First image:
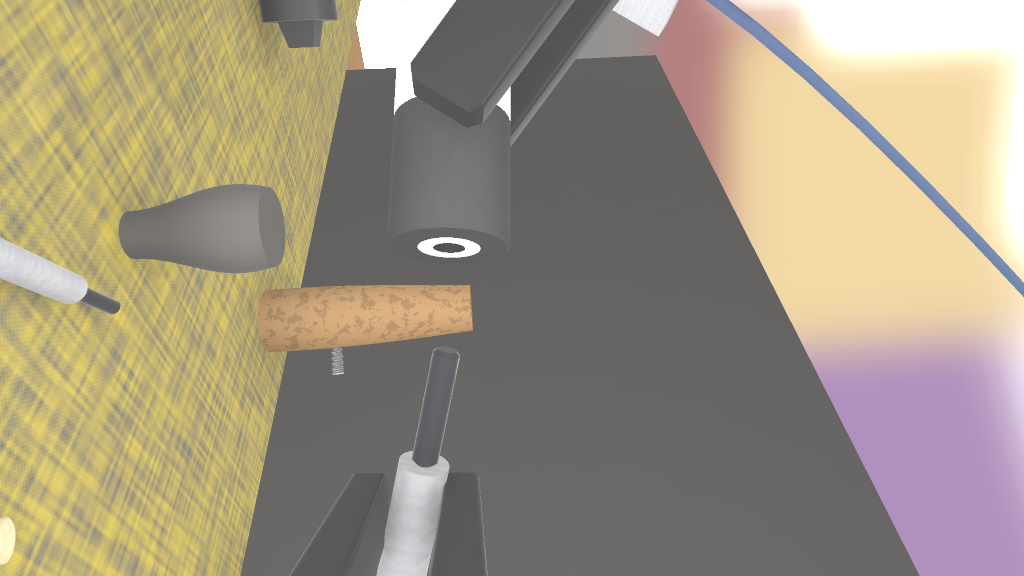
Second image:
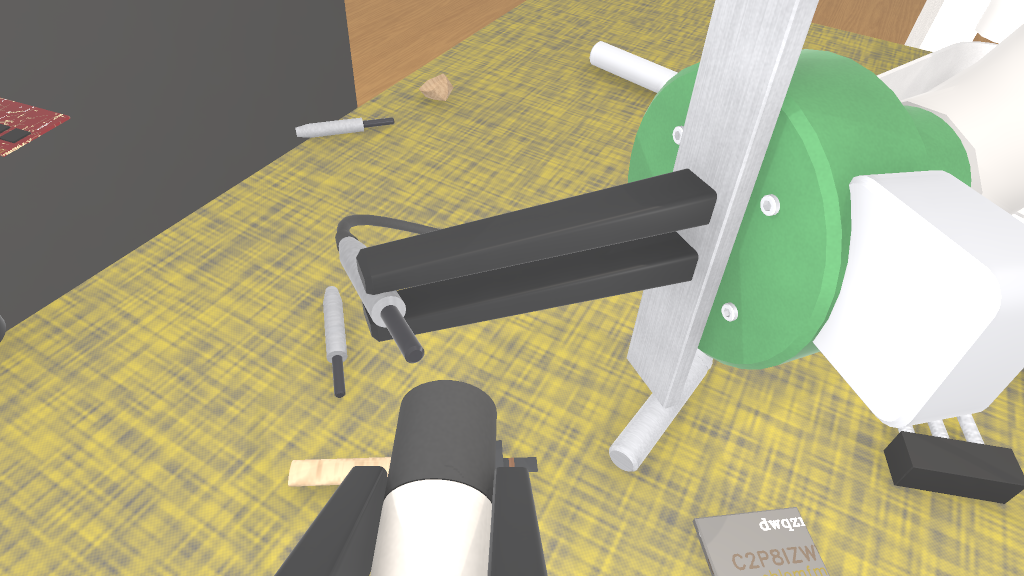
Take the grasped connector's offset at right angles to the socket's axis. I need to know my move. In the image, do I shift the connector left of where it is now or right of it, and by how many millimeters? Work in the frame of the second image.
Right of it, 7 mm
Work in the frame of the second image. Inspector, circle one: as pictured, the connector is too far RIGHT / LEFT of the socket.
Left
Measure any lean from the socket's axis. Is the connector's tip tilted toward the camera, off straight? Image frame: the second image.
Yes.
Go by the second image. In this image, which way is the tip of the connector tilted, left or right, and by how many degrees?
Right, 24 degrees
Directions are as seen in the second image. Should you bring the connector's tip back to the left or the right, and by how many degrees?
The left, 24°
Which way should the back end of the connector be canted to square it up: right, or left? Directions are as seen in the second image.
It should be canted right.
